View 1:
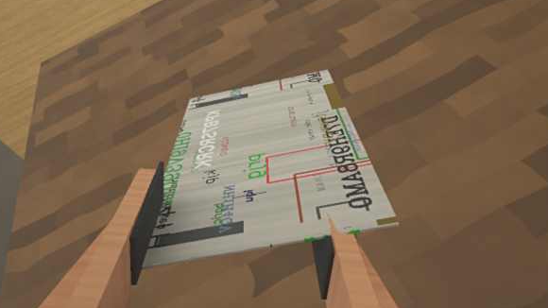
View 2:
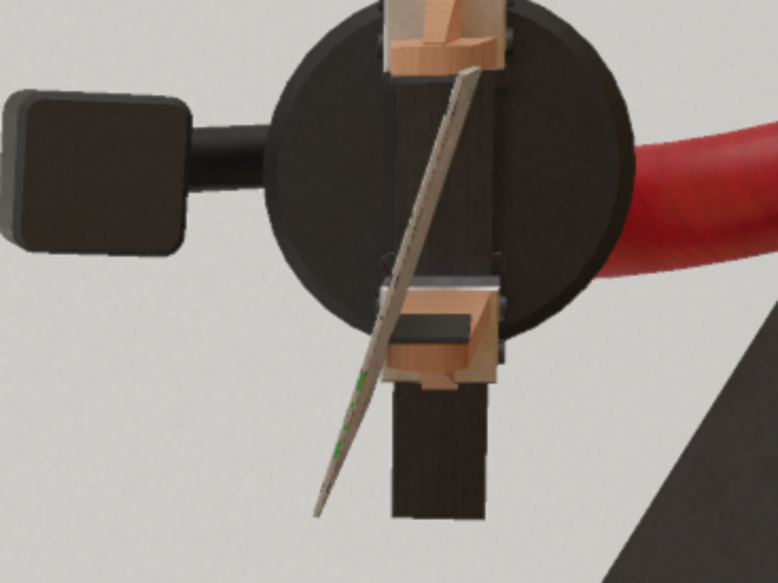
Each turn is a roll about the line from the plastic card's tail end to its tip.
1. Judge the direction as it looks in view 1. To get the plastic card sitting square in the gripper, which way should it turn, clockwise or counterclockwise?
Clockwise
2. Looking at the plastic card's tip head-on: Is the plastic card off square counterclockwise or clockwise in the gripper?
Clockwise
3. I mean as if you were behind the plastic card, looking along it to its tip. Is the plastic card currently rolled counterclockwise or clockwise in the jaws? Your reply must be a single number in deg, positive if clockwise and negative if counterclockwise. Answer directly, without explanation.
-17.3
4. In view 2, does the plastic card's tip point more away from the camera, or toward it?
Toward
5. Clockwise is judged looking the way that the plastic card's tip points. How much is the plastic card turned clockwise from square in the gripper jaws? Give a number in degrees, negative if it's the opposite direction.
-17.3
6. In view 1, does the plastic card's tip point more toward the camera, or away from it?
Away
